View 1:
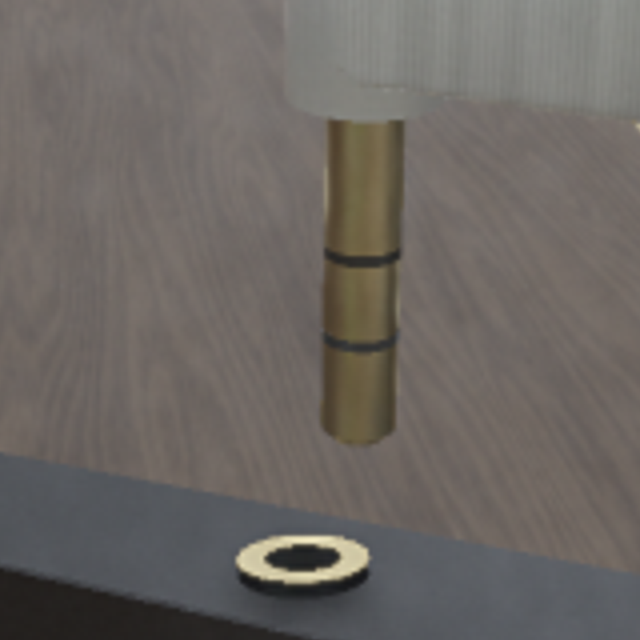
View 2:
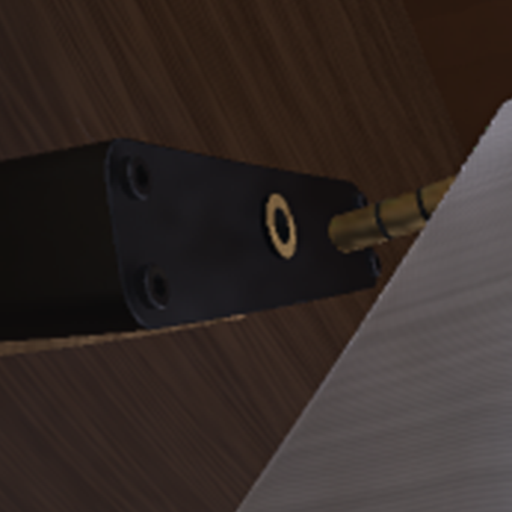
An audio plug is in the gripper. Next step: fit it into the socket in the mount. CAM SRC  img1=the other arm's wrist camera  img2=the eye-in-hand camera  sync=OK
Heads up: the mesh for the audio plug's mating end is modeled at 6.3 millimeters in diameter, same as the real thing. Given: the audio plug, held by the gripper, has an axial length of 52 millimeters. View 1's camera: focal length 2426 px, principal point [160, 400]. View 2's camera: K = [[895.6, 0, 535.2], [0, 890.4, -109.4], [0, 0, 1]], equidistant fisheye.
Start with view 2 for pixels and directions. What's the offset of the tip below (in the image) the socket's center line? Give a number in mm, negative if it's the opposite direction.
3.5
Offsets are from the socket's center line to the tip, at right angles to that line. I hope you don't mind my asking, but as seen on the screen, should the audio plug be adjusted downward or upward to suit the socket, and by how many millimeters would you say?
Upward, 3.5 mm
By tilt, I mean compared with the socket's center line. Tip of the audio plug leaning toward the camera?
No
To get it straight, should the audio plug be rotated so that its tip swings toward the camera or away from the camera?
Toward the camera
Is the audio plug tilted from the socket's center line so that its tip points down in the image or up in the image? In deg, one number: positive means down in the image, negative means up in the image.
6
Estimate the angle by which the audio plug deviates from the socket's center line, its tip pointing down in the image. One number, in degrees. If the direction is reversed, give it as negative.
6
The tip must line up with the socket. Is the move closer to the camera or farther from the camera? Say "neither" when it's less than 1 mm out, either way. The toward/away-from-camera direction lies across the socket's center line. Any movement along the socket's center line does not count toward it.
Farther
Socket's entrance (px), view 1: [303, 558]
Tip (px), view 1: [357, 434]
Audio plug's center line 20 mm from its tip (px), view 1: [363, 213]
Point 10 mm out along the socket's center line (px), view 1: [299, 446]
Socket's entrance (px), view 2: [281, 225]
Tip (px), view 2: [335, 236]
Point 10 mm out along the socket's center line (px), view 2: [335, 215]
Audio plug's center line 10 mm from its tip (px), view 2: [389, 219]
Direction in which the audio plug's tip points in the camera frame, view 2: [-0.92, 0.39, 0.09]
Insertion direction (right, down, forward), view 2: [-0.97, 0.26, 0.02]
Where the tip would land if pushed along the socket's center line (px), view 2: [277, 246]
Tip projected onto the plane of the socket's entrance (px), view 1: [361, 551]
